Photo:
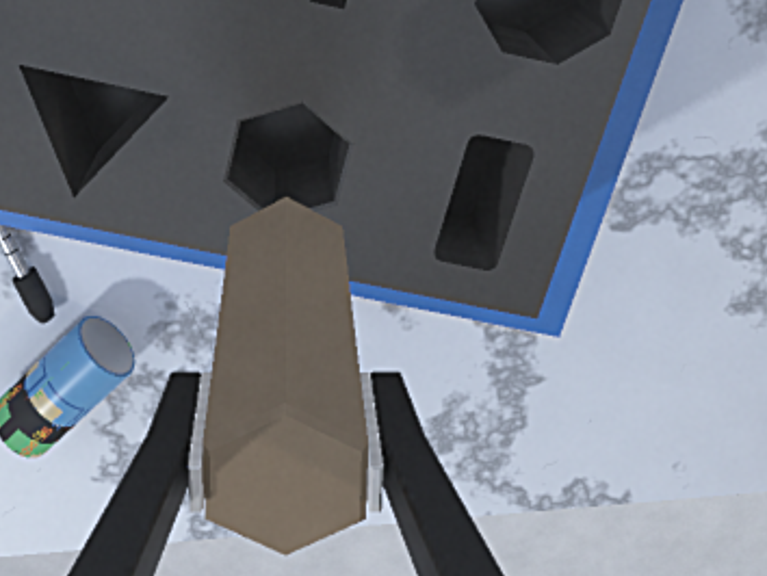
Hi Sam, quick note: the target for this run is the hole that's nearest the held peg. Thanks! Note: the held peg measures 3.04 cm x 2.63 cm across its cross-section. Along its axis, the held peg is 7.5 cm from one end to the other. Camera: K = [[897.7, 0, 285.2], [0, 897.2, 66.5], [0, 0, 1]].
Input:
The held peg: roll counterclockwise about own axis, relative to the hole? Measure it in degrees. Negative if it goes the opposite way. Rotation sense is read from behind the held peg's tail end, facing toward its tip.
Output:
+13

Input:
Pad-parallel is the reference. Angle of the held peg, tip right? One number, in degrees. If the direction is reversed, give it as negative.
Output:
0

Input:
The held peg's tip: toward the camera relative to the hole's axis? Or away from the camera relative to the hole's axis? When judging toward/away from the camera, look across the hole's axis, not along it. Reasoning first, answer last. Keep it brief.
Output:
Tip at (286,252), hole at (288,163)
Gap along the axis ≈ 36.4 mm
Pushed straight in, it lands at (286,187)
Its miss has a component of 24.4 px away from the camera
Scale that way ≈ 3.33 px/mm
Offset = 24.4 / 3.33 = 7.3 mm
Final answer: away

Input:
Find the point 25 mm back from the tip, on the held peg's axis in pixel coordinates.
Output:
(286,311)

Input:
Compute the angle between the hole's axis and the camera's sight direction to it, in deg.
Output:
23°

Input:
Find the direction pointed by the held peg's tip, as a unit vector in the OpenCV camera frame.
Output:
[0.00, -0.31, 0.95]

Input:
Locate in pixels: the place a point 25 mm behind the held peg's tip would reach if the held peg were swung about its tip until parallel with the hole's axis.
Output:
(286,310)
